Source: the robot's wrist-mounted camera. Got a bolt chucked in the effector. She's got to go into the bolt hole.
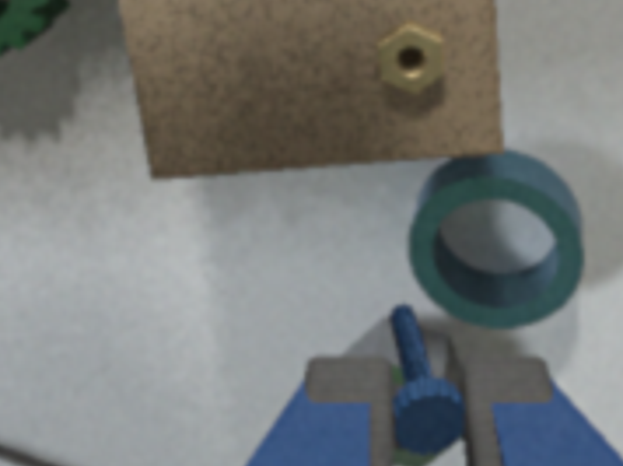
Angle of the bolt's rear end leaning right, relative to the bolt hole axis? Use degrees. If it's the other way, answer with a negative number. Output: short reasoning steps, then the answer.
Tip at (402, 314)
10 mm back along its center line: (418, 378)
If it were straight, that would be at (404, 378)
The difference has a component of 14.4 px right
At about 9.98 px/mm, that's 14.4 / 9.98 = 1.4 mm
Its rear end leans asin(1.4 / 10) = 8° that way, so its tip points left
So: +8
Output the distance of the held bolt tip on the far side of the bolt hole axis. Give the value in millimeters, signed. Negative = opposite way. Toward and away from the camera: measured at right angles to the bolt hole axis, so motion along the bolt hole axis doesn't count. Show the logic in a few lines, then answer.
Tip at (402, 314), bolt hole at (411, 61)
Gap along the axis ≈ 47.6 mm
Pushed straight in, it lands at (395, 119)
Its miss has a component of 57.6 px away from the camera
Scale that way ≈ 5.9 px/mm
Offset = 57.6 / 5.9 = 9.8 mm
So: +9.8
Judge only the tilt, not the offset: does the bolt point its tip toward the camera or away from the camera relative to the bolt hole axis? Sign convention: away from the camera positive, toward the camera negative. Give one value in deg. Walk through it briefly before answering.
If it were straight, the bolt would be seen about 37° from end-on
It's seen about 39° from end-on
Its rear end leans 39 - 37 = 2° away from the camera, so its tip points toward the camera
So: -2
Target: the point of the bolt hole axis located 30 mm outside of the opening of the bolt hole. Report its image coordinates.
(418, 155)
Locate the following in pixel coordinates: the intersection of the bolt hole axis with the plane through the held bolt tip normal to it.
(424, 235)
